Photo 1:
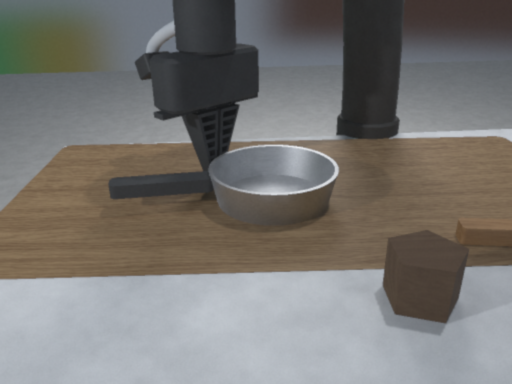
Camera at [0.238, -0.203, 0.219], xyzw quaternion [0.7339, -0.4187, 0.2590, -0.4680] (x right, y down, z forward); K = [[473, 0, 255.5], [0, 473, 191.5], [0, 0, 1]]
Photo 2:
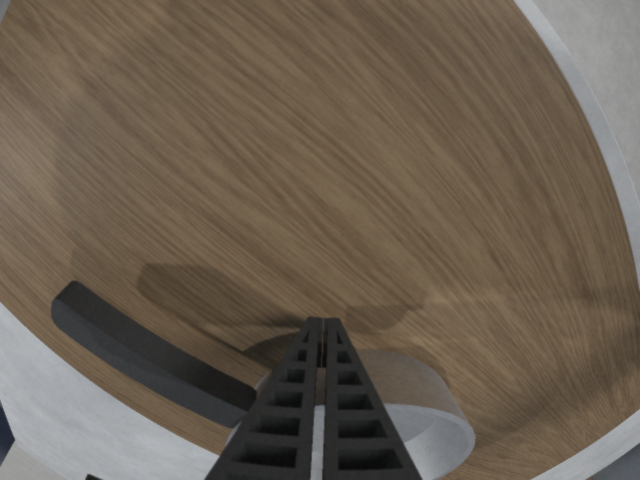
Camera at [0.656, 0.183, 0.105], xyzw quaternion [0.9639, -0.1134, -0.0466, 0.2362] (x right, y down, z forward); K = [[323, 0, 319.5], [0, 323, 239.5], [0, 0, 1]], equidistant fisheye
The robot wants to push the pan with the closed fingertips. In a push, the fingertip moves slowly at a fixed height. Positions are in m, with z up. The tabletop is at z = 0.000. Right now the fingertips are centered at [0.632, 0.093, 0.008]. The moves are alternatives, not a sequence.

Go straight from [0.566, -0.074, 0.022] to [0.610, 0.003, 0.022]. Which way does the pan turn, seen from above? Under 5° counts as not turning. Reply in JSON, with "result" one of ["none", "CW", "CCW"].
{"result": "none"}

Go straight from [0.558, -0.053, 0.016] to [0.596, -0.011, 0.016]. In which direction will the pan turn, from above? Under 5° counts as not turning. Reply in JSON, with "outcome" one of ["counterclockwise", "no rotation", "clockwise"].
{"outcome": "no rotation"}

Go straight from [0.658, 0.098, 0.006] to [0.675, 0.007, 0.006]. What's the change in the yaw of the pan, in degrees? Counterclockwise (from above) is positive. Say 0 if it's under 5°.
-45

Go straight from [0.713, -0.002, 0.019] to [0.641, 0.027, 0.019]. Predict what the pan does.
It slides, and turns counterclockwise by about 5° (seen from above).

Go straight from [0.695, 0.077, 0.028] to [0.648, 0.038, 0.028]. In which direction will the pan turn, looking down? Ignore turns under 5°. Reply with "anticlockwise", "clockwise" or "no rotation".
no rotation

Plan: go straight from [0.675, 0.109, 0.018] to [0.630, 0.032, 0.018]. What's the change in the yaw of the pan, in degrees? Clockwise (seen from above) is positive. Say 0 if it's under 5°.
0
